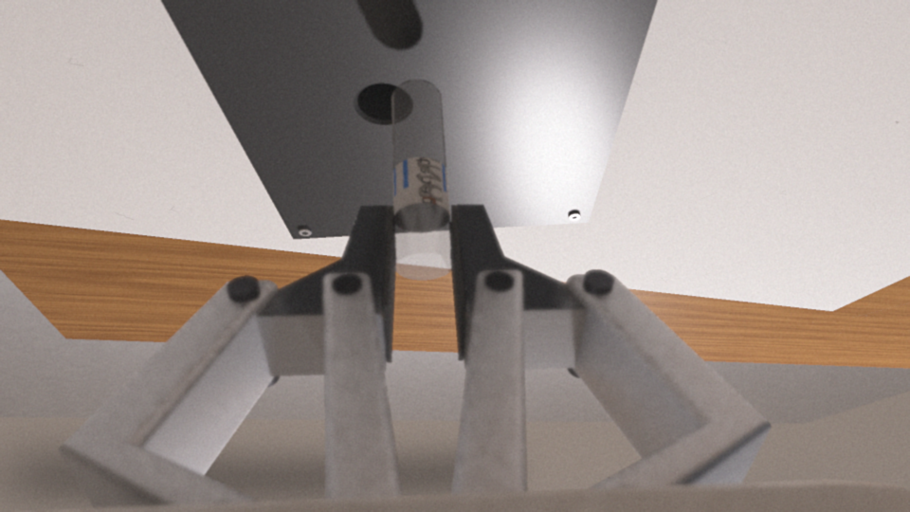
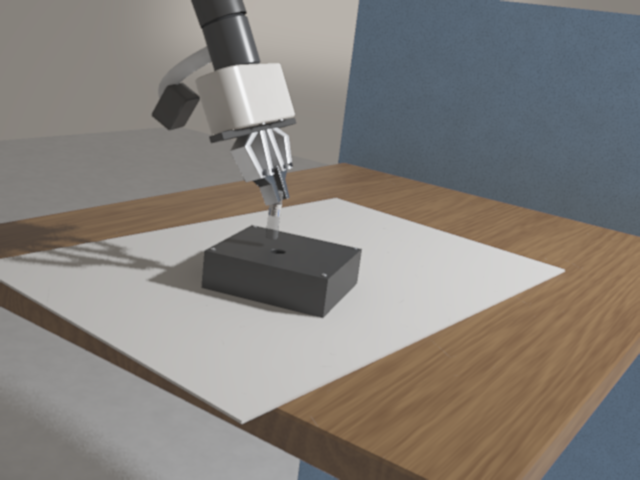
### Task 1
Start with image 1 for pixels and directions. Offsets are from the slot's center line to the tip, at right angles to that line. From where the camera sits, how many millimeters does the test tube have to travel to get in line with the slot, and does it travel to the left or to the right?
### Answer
7.6 mm, to the left
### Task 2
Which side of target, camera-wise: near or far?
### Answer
Near.
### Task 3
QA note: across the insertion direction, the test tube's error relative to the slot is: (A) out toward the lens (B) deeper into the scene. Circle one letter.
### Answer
A
